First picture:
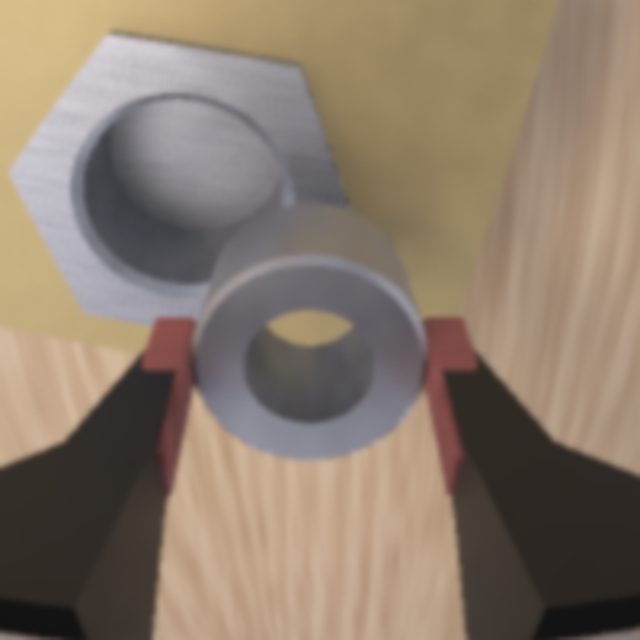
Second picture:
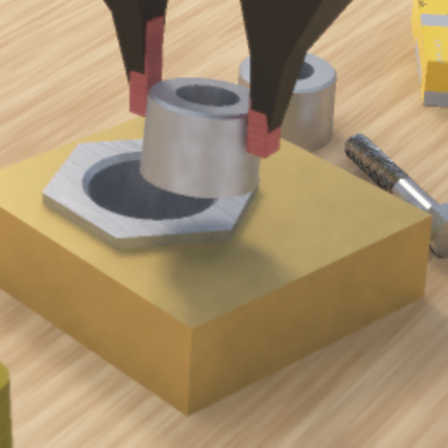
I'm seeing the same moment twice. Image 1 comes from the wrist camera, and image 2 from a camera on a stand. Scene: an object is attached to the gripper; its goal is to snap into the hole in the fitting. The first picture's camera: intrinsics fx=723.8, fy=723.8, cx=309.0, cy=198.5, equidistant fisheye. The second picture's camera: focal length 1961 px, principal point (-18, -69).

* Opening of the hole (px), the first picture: (180, 202)
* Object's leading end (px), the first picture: (309, 297)
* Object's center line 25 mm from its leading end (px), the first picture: (309, 367)
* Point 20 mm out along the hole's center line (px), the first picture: (164, 253)
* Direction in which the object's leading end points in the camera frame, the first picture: [0.00, -0.29, 0.96]
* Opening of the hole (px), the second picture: (151, 184)
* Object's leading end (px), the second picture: (198, 175)
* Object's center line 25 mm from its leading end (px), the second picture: (207, 97)
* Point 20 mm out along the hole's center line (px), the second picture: (154, 128)
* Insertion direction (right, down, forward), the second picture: [0.00, 0.93, 0.37]
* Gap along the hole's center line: 16.8 mm
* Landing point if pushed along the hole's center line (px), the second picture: (196, 224)
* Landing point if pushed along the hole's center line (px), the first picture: (307, 251)

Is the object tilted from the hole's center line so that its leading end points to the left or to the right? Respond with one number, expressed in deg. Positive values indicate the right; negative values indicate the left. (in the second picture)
-4

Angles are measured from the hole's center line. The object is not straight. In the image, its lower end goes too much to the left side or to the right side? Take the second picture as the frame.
left

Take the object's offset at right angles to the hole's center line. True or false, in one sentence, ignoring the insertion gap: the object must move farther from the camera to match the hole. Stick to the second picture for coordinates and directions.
True, it must move farther from the camera.

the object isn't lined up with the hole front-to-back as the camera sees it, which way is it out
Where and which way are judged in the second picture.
forward, toward the camera

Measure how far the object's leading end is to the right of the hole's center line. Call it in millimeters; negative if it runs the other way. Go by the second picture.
14.2

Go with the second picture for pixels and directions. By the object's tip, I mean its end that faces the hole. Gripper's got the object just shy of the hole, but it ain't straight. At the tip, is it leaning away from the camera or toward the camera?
Toward

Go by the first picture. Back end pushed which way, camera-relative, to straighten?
Away from the camera.

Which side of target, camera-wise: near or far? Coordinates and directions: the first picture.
Far.
